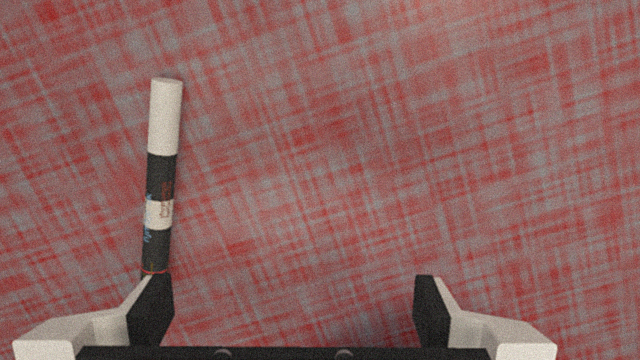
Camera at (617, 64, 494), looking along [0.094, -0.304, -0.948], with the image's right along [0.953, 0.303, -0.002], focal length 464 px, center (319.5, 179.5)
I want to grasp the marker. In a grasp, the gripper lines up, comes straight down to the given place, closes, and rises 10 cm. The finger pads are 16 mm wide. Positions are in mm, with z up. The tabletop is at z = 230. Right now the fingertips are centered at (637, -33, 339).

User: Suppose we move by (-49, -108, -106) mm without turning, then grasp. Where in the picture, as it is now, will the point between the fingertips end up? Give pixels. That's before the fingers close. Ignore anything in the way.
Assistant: (185, 321)

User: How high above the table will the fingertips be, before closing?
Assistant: 3 mm

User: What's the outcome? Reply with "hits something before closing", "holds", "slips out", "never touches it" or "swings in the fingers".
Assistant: never touches it
